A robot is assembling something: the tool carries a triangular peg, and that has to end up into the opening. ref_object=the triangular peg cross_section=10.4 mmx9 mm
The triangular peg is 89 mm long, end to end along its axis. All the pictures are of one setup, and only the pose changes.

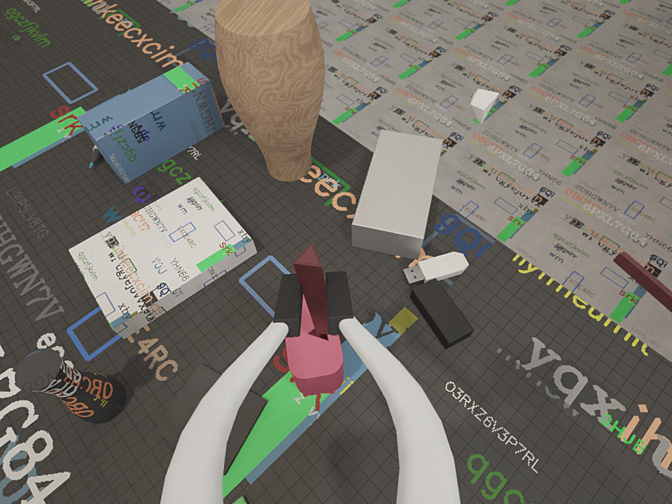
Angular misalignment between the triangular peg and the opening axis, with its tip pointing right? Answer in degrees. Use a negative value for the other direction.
2
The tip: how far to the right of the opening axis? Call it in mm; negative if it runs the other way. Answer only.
3.9
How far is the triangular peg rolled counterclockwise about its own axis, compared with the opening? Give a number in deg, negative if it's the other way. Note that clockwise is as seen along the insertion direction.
10
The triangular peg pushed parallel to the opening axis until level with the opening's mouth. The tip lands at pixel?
(328, 342)
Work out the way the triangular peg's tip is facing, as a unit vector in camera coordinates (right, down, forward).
[0.05, 0.44, 0.89]

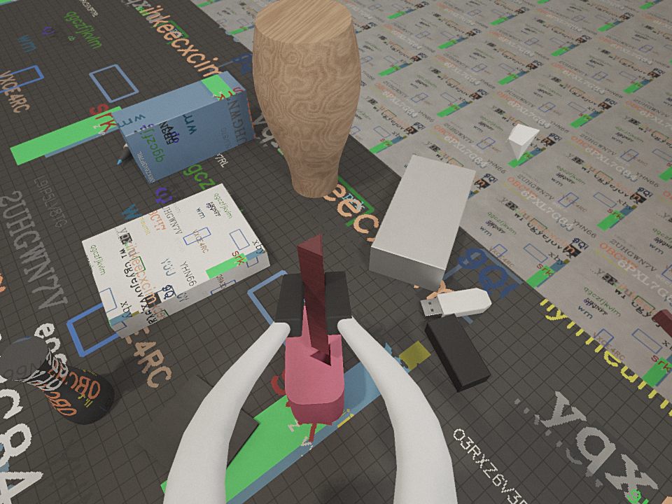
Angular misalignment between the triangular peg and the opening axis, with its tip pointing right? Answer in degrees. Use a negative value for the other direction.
0
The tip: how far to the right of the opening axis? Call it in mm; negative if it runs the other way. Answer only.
0.0
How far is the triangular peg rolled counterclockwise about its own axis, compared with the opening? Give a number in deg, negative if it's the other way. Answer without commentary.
0
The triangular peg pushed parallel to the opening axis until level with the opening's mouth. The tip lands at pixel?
(323, 354)
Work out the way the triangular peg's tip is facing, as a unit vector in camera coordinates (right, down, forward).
[0.01, 0.59, 0.81]

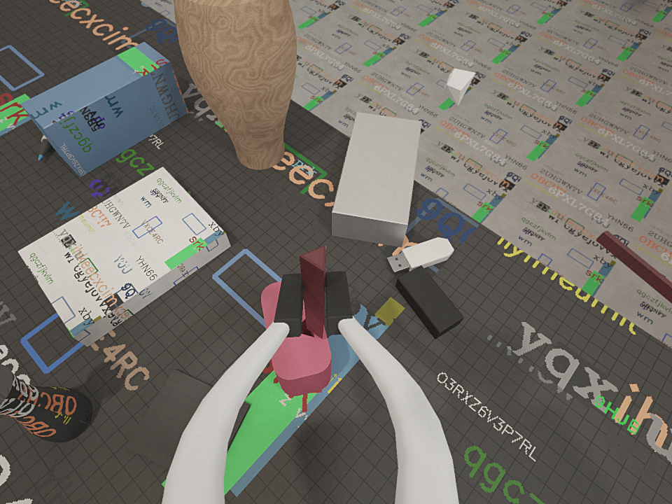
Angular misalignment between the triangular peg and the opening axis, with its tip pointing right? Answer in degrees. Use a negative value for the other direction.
-1
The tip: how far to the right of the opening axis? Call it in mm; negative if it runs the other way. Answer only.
6.6
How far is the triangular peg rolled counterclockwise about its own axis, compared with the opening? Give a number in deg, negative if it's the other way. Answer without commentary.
-18
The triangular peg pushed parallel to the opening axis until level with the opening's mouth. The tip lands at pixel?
(318, 331)
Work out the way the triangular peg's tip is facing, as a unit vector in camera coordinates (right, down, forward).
[-0.03, 0.45, 0.89]
